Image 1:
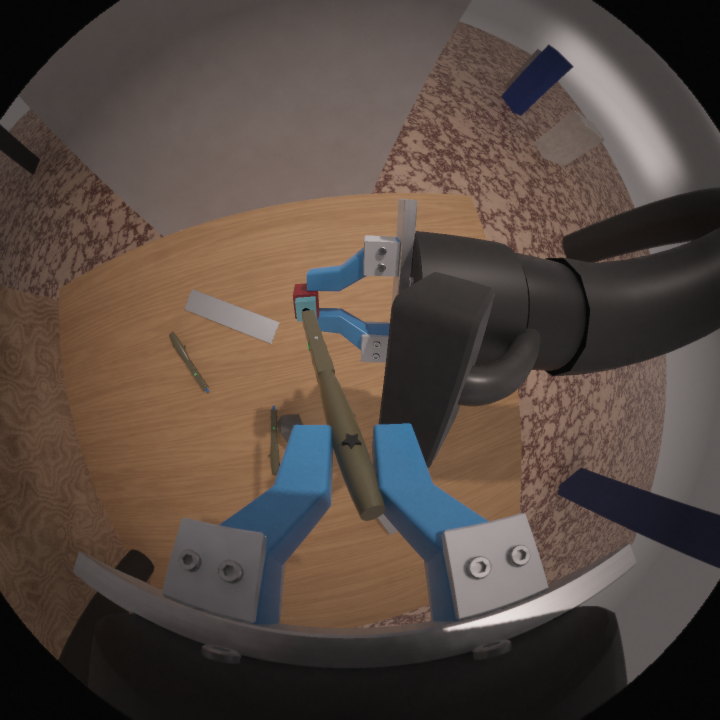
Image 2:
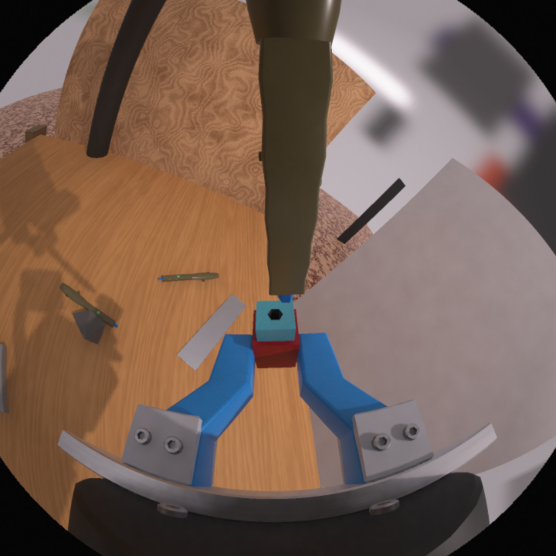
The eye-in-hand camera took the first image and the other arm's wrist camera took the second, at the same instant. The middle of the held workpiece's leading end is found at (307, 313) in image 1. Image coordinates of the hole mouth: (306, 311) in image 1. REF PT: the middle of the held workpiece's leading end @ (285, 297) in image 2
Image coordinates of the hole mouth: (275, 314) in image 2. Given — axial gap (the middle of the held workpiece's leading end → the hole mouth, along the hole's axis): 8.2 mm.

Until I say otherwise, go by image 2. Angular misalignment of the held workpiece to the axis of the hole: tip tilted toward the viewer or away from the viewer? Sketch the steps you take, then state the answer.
If it were straight, the held workpiece would be seen about 41° from end-on
It's seen about 33° from end-on
Its tail end leans 41 - 33 = 8° toward the viewer, so its tip points away from the viewer
Final answer: away
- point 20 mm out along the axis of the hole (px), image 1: (305, 331)
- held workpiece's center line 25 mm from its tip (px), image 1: (315, 341)
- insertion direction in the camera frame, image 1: [-0.14, -0.56, 0.81]
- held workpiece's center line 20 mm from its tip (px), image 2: (289, 232)
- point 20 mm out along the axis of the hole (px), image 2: (274, 256)
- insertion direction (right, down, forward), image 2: [0.01, 0.73, 0.68]
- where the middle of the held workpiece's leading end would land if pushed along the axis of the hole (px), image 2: (284, 316)
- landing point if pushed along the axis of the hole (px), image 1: (307, 306)

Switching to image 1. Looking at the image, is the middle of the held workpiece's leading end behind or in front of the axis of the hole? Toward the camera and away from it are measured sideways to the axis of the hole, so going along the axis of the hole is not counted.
in front

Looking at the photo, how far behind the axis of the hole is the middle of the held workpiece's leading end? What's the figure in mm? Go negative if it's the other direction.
-2.7
